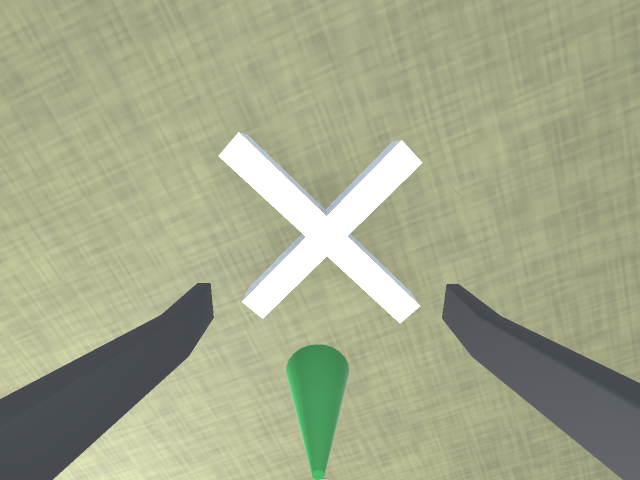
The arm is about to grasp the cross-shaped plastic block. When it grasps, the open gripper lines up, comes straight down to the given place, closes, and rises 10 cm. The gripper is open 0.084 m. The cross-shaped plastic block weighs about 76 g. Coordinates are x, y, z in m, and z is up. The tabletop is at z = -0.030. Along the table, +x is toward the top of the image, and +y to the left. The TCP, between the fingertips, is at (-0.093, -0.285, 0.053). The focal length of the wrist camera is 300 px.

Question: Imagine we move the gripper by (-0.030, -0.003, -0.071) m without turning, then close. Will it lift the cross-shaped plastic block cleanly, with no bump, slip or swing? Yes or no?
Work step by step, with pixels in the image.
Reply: Open fingertips: (259, 292) and (395, 292)
Their height above the table: 0.012 m
Way in: a finger hits the cross-shaped plastic block at (251, 309).
Answer: No
